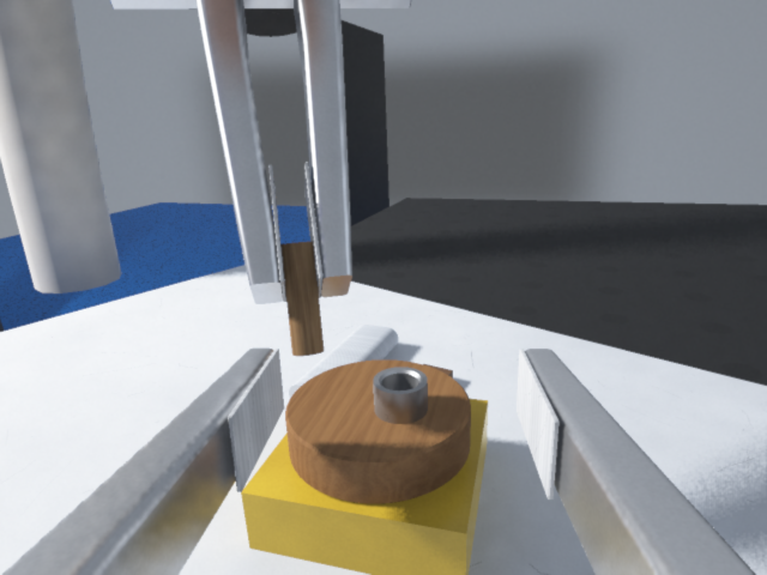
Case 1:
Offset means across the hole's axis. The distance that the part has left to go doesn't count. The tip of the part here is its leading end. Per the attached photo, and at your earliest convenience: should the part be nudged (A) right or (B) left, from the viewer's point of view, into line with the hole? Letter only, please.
A
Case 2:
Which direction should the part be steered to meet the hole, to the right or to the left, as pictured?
It should be steered to the right.
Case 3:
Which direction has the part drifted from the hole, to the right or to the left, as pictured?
It has drifted to the left.
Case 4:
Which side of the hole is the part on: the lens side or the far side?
the lens side
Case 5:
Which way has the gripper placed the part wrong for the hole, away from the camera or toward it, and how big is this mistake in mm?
Toward the camera, 3.2 mm.
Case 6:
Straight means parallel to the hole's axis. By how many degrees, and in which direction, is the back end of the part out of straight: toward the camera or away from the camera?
15°, away from the camera
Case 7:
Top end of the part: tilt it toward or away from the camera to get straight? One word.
toward
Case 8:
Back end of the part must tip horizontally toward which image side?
Right
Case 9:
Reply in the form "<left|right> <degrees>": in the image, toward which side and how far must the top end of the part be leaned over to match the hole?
right 2
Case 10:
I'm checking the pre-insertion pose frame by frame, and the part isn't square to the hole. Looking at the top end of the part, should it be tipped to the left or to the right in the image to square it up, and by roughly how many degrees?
To the right, about 2°
